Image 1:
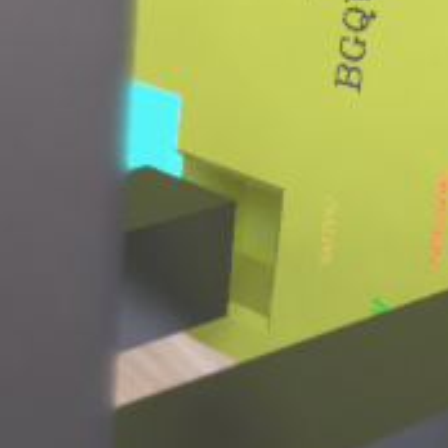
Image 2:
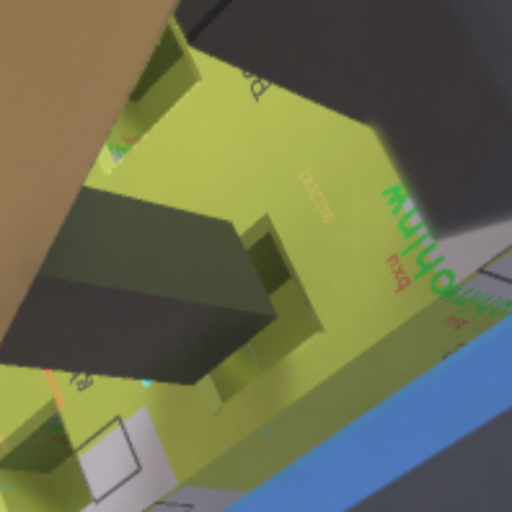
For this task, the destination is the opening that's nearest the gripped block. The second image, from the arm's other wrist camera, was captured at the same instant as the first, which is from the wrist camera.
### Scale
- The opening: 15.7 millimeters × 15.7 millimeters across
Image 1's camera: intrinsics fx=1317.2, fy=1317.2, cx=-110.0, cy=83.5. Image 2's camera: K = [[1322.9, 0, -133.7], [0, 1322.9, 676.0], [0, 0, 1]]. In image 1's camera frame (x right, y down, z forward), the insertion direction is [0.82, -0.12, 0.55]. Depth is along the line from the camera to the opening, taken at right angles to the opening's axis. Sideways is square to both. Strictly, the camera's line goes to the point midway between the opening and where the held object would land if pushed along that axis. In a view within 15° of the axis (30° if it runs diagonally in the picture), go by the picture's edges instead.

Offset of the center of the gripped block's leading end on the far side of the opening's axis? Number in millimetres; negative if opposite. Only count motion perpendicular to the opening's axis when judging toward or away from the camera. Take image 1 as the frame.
0
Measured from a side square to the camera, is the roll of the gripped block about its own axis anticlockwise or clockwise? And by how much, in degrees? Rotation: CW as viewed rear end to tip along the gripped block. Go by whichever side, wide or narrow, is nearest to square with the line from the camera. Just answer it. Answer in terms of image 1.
Clockwise, 31 deg
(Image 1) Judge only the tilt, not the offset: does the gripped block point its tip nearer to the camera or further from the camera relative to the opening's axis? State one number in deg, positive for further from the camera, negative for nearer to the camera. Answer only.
-2
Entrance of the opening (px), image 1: [215, 237]
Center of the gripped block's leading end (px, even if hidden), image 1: [189, 237]
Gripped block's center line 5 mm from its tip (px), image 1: [159, 246]
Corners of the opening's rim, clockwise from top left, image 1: [174, 159], [273, 197], [259, 320], [163, 274]
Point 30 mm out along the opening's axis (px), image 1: [27, 289]
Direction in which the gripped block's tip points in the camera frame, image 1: [0.84, -0.15, 0.52]
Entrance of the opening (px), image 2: [238, 317]
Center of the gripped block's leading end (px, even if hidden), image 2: [214, 305]
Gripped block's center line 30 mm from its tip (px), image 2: [52, 277]
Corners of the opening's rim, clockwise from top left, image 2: [172, 305], [262, 228], [311, 330], [216, 402]
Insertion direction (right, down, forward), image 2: [0.77, -0.03, 0.64]
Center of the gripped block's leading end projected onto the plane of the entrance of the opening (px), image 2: [236, 311]
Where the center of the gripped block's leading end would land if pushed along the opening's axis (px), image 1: [216, 230]
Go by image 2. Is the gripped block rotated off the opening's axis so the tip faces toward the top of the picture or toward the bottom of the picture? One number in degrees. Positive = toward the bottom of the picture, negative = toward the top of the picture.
-2
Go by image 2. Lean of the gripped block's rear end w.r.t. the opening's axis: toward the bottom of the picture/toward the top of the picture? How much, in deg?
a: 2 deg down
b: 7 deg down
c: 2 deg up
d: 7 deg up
a
